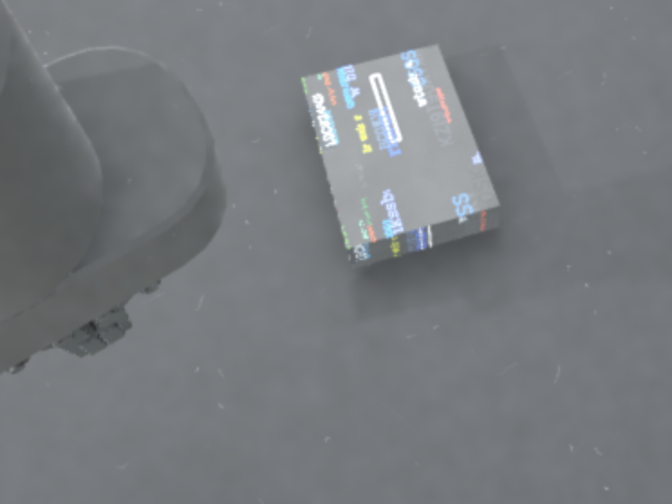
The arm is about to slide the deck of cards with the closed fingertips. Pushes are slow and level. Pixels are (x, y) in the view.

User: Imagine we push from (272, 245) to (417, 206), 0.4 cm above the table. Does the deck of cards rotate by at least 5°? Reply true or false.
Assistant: true

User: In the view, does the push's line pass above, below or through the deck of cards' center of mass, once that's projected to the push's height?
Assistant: Below it

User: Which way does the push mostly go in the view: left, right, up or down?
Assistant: right
